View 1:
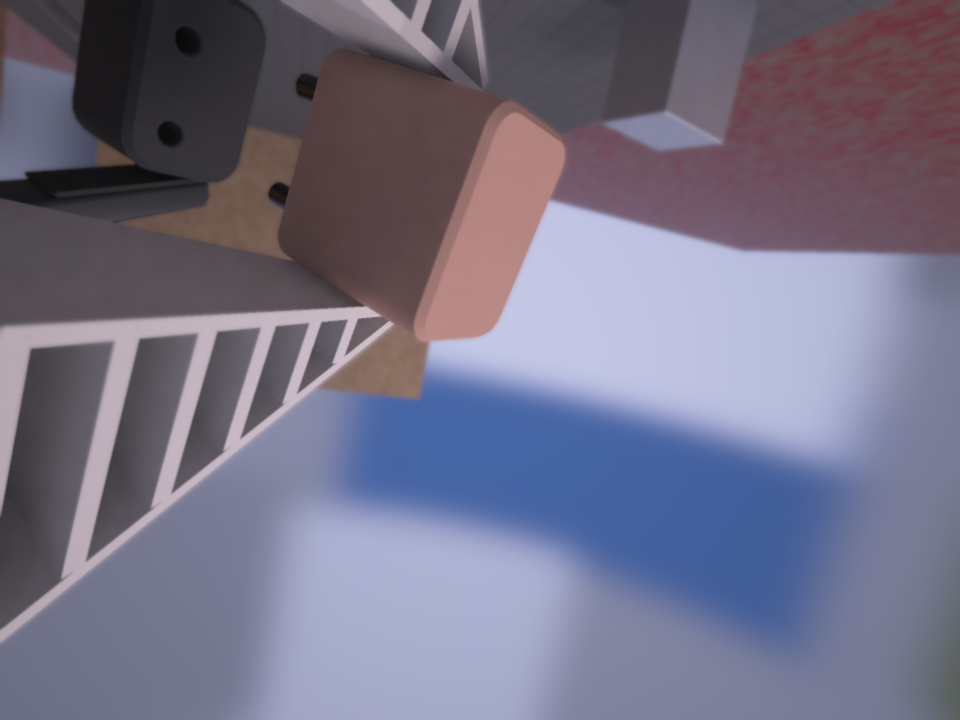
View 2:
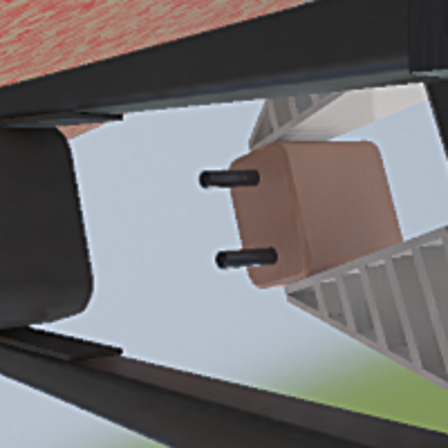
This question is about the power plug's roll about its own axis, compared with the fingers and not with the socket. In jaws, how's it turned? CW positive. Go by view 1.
-2°
